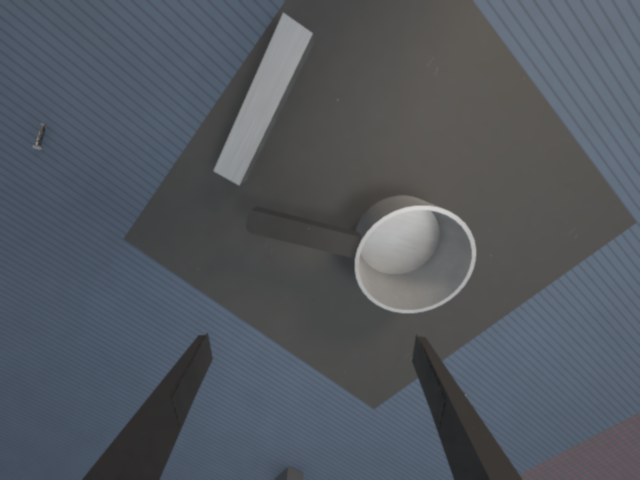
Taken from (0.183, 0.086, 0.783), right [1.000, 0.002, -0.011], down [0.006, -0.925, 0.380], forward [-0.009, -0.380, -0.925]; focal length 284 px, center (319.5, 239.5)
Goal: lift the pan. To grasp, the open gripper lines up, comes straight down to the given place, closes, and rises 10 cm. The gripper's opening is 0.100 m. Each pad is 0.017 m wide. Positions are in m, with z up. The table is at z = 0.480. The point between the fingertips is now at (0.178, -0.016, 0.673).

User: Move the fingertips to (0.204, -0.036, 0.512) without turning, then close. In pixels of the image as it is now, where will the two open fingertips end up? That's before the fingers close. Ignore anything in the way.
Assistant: (294, 249) and (390, 250)

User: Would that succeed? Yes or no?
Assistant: Yes

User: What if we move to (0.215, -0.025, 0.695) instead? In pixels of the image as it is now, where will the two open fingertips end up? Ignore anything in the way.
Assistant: (280, 400) and (513, 402)

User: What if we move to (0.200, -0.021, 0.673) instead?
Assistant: (256, 354) and (456, 355)

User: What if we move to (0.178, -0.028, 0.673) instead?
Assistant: (214, 365) and (410, 366)

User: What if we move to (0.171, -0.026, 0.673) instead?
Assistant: (200, 361) and (397, 363)

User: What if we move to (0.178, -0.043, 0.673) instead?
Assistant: (218, 385) and (407, 387)

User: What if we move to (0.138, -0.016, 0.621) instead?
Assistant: (179, 288) and (330, 289)

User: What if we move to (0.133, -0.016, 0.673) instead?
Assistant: (120, 345) and (322, 347)

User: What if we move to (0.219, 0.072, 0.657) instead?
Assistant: (290, 160) and (525, 160)
